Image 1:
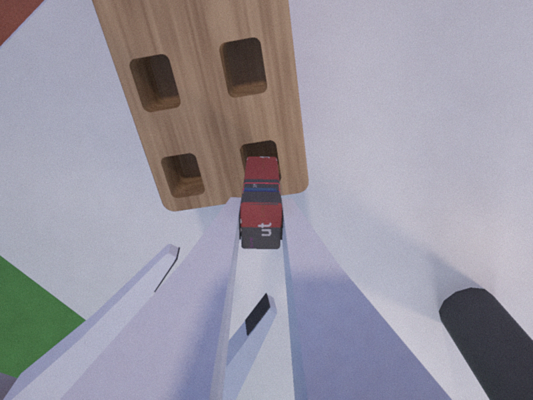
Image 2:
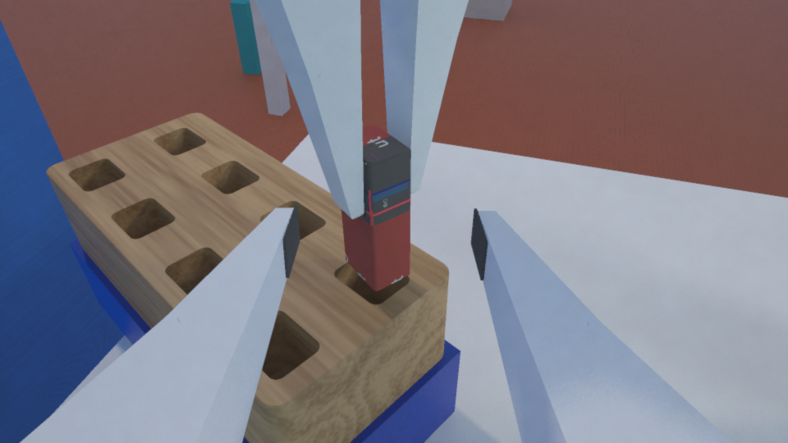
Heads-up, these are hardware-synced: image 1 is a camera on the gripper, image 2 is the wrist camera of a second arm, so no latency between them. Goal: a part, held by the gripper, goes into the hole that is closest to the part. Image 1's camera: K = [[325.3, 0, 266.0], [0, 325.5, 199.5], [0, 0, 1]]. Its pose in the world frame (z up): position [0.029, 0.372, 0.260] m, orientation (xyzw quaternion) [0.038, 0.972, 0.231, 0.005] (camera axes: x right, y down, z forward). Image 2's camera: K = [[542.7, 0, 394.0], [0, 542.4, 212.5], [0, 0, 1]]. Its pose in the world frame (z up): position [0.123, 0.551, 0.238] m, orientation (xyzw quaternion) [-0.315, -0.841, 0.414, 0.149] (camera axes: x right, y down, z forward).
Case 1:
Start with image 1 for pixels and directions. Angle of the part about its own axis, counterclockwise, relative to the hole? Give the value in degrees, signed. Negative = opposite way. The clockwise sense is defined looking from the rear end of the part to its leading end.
-10.4
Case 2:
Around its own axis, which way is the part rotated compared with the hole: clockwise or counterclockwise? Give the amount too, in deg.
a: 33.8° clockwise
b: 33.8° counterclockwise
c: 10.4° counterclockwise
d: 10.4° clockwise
d
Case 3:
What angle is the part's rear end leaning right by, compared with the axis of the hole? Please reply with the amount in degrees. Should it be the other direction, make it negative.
0.0
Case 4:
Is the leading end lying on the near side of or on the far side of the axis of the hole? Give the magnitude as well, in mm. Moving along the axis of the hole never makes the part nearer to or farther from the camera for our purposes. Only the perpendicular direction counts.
Far side, 4 mm
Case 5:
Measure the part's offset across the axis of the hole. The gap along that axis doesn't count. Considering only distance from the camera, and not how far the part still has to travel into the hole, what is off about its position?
It is too far from the camera
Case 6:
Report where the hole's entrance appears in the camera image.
(261, 164)
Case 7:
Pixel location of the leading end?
(261, 175)
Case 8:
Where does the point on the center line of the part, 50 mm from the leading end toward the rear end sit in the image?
(261, 224)
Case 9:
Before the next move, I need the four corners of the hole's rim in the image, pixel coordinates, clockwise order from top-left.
(238, 145), (275, 139), (282, 182), (247, 187)
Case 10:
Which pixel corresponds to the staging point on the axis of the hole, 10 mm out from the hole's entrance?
(260, 171)
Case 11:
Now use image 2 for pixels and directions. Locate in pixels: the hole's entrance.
(371, 276)
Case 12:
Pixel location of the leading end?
(377, 267)
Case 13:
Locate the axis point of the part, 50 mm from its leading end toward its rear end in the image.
(372, 148)
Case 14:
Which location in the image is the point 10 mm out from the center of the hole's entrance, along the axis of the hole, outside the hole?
(370, 256)
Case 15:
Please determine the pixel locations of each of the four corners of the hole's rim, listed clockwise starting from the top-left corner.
(330, 273), (367, 248), (413, 279), (376, 307)
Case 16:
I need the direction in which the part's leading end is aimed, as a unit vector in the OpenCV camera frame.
[0.01, 0.79, 0.61]
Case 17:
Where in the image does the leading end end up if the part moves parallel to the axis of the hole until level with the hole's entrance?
(377, 281)
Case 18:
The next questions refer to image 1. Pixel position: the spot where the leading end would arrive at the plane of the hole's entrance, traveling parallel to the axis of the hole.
(261, 170)
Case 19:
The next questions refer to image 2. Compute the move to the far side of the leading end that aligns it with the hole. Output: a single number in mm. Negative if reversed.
3
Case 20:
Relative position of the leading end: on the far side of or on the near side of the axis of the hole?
Near side
